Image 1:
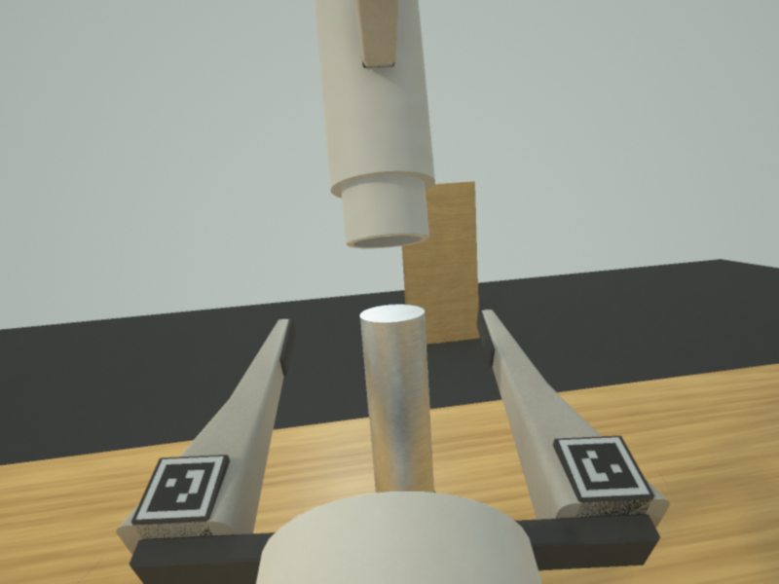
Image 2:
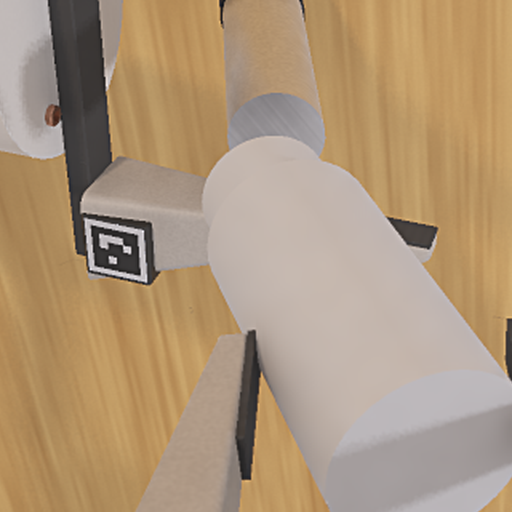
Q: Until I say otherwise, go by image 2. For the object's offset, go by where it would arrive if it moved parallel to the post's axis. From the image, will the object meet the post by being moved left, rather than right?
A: No
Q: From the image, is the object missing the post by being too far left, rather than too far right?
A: Yes
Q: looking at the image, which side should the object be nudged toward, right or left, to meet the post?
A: right
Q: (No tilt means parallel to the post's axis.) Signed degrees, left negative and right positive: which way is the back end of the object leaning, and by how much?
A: +15°
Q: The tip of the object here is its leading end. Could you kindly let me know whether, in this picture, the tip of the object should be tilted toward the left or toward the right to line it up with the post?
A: The tip should be tilted toward the right.
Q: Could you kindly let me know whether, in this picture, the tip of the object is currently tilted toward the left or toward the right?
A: The tip is tilted toward the left.
